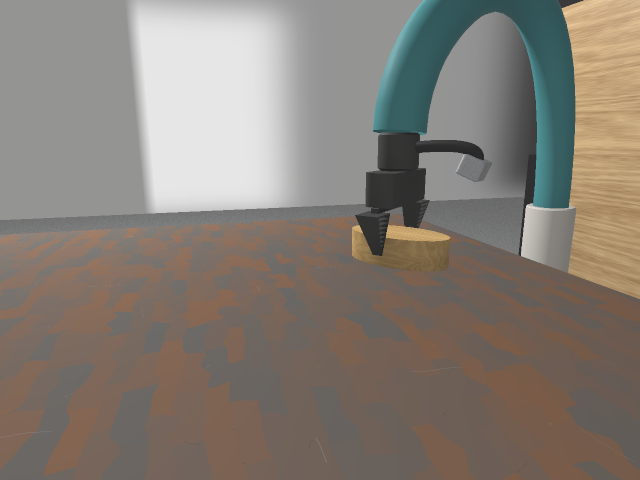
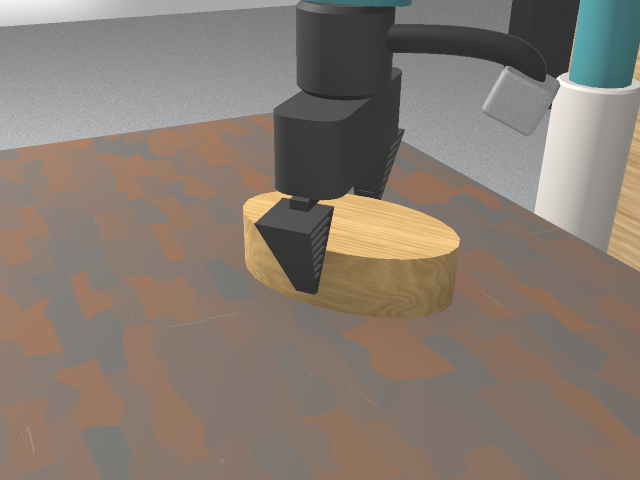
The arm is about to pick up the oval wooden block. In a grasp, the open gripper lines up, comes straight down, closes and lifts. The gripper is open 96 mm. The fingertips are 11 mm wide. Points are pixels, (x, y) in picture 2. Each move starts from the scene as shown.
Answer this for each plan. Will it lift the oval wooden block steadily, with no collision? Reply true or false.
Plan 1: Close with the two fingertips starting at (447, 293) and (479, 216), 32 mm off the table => false
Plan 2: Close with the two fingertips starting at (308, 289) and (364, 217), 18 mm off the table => true
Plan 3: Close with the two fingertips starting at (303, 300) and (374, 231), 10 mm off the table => true
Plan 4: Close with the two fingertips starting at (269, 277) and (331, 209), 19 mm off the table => true
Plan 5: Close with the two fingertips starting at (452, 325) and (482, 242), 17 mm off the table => false
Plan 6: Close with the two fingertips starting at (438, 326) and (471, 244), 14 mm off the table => false
